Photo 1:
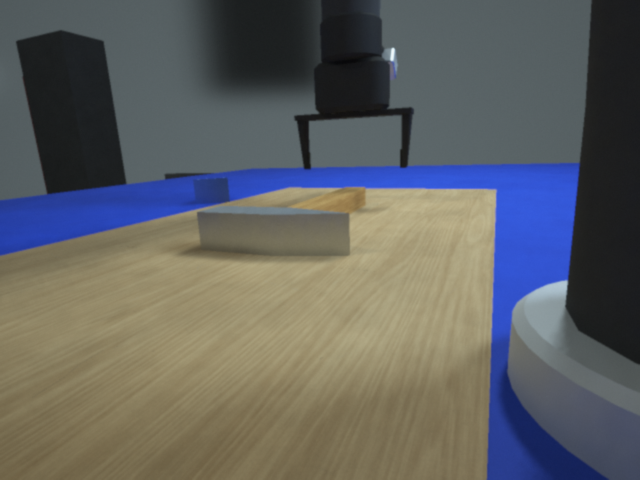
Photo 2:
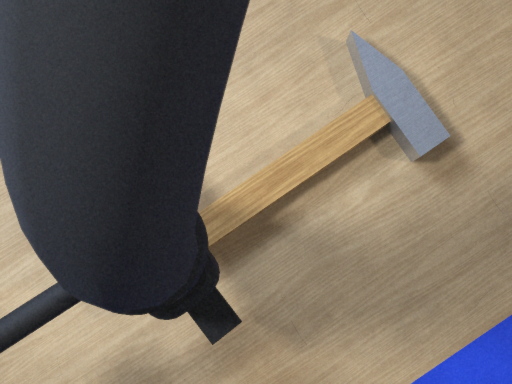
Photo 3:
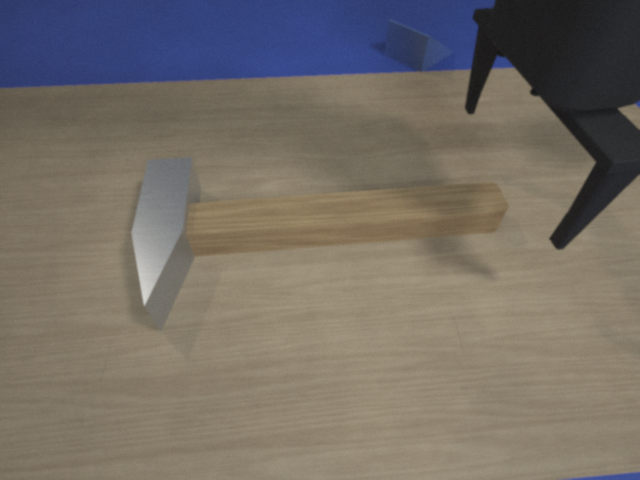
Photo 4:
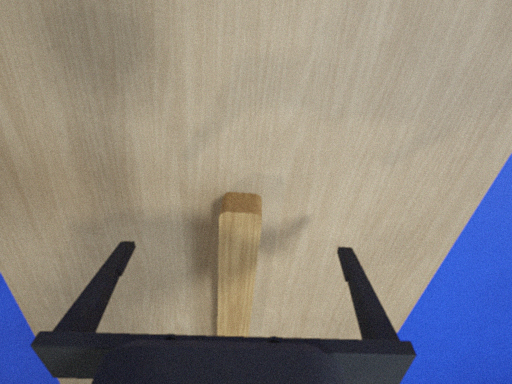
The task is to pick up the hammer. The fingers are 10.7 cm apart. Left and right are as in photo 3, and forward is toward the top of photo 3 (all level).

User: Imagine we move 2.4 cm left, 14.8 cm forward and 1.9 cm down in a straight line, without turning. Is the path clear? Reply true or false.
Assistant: false
